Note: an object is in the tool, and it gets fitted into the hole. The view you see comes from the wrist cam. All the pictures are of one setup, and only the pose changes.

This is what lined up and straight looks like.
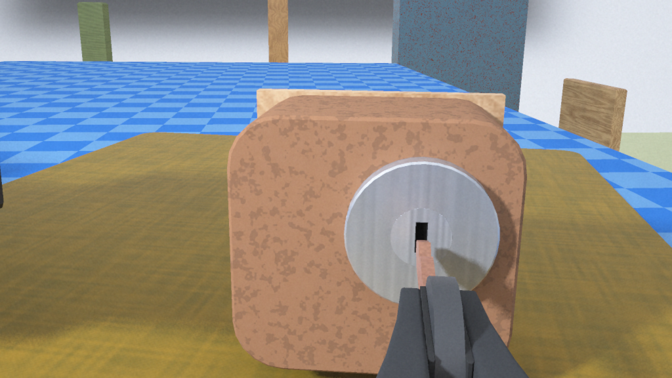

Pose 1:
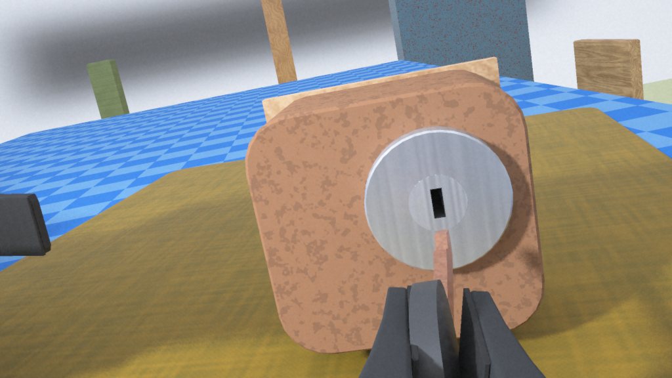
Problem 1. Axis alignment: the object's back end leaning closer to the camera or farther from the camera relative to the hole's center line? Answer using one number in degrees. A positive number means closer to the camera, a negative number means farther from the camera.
-2

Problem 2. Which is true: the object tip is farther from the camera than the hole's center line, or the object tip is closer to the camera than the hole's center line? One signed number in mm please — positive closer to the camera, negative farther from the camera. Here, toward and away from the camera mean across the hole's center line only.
-2.6

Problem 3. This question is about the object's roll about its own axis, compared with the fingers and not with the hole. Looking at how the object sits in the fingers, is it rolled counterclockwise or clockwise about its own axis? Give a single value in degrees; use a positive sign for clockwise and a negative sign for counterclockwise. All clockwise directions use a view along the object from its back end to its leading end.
-15

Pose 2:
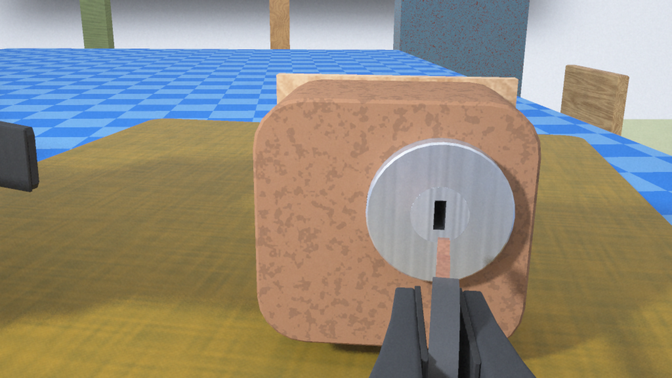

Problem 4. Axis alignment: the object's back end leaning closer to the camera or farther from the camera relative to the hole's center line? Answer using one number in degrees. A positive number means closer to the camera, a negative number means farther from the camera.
1

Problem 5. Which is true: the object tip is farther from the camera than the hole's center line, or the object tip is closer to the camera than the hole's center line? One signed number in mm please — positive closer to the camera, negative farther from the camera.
-1.6

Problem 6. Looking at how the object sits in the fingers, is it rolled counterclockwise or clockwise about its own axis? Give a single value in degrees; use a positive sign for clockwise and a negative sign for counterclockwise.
0

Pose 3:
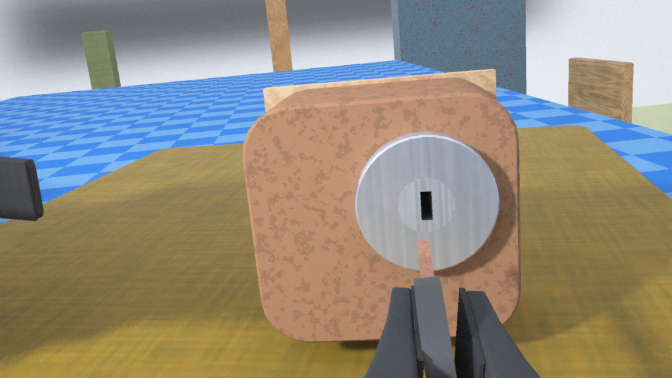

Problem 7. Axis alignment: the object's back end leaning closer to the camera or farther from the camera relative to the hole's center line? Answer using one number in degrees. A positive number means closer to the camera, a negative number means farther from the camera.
0

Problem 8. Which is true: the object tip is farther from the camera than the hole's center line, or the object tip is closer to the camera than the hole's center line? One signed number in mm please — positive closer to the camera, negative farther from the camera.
-2.8

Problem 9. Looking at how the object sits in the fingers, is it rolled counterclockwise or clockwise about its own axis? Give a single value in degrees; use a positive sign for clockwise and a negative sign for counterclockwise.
-11

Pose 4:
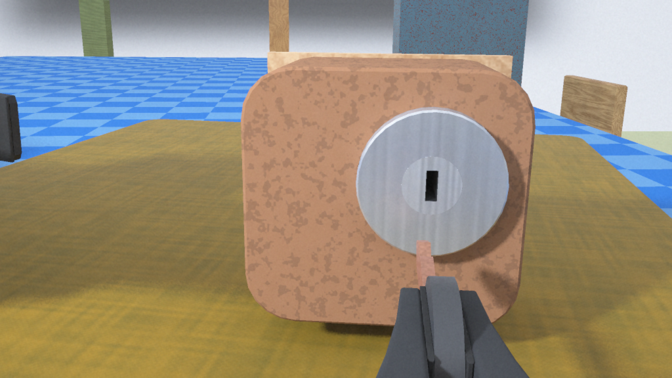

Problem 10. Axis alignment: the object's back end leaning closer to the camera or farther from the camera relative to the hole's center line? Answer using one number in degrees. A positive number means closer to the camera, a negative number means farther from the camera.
0

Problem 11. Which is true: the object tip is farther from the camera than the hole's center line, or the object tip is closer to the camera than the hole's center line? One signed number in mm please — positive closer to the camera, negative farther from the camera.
-8.6

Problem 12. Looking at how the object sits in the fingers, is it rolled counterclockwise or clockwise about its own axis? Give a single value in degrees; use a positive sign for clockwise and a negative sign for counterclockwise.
0

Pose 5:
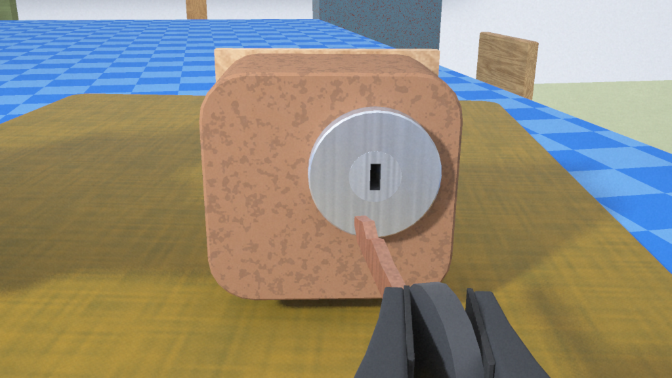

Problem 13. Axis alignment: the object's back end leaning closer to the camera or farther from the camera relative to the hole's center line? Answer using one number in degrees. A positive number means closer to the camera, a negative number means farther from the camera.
-6

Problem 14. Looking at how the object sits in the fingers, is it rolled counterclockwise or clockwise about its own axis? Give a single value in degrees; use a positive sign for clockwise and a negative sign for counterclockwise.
1

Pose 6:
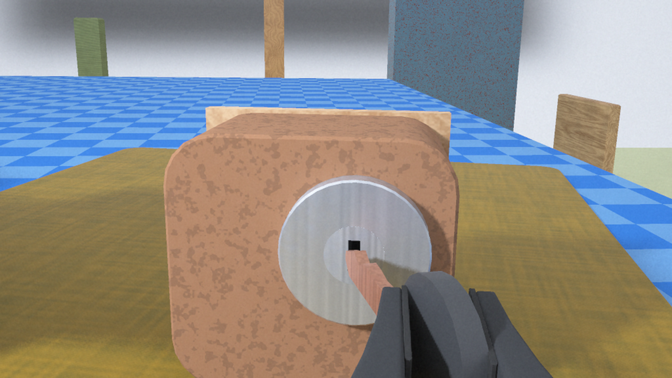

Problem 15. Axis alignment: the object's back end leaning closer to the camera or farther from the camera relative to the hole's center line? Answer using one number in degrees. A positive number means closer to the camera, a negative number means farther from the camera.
4

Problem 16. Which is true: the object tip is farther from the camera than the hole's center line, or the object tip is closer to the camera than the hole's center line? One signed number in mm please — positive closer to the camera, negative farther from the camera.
1.5

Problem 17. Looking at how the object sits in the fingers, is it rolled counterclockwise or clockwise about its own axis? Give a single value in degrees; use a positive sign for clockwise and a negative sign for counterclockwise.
0

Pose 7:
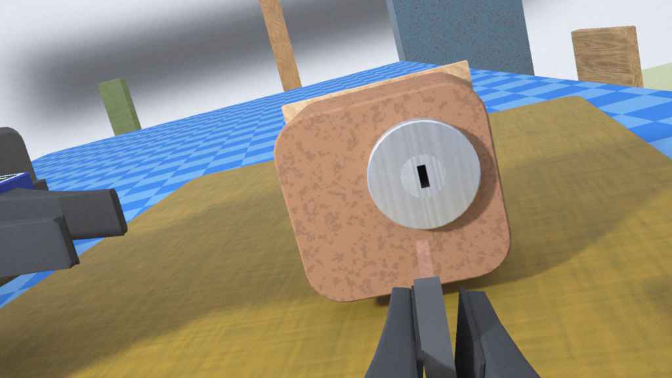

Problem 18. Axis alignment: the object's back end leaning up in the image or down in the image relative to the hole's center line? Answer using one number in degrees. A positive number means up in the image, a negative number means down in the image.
0

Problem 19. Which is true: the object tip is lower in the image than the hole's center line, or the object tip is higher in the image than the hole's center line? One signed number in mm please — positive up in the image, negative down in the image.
-0.5

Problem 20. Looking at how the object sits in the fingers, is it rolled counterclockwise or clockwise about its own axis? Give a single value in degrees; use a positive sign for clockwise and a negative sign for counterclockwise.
-11
